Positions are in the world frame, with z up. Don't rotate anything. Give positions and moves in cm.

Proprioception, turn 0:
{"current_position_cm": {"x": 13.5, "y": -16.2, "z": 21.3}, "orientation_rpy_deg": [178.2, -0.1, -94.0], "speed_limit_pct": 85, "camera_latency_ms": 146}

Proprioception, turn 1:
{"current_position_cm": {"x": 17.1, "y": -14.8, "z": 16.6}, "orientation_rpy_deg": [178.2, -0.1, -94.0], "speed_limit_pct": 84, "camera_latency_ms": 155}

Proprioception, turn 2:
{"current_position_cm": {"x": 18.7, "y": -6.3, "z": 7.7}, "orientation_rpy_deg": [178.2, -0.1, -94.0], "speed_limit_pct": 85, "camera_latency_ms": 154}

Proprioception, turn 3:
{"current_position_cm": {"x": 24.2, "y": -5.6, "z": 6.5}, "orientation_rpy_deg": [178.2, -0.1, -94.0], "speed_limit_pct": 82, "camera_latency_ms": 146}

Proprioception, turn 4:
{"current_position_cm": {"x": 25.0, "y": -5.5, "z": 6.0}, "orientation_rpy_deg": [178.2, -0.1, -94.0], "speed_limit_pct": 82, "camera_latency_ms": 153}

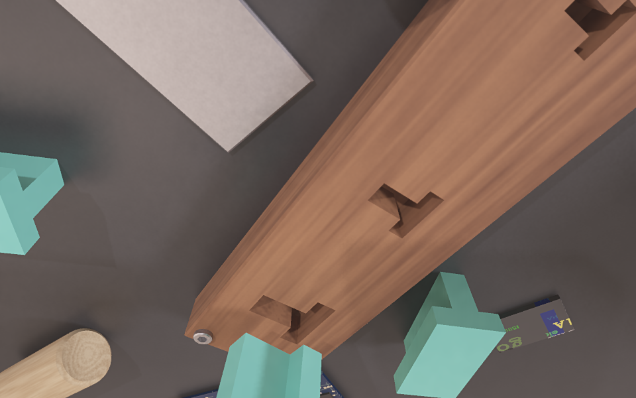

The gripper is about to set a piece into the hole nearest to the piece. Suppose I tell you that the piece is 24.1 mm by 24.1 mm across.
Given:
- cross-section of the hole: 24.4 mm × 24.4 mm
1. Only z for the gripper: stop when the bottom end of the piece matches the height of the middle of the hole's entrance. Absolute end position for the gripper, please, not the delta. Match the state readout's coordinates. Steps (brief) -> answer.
Now at {"x": 25.0, "y": -5.5, "z": 6.0}
Move by {"x": 0.0, "y": 0.0, "z": -1.3}
x: 25.0 + 0.0 = 25.0
y: -5.5 + 0.0 = -5.5
z: 6.0 - 1.3 = 4.7
So: {"x": 25.0, "y": -5.5, "z": 4.7}
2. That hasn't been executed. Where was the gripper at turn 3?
{"x": 24.2, "y": -5.6, "z": 6.5}
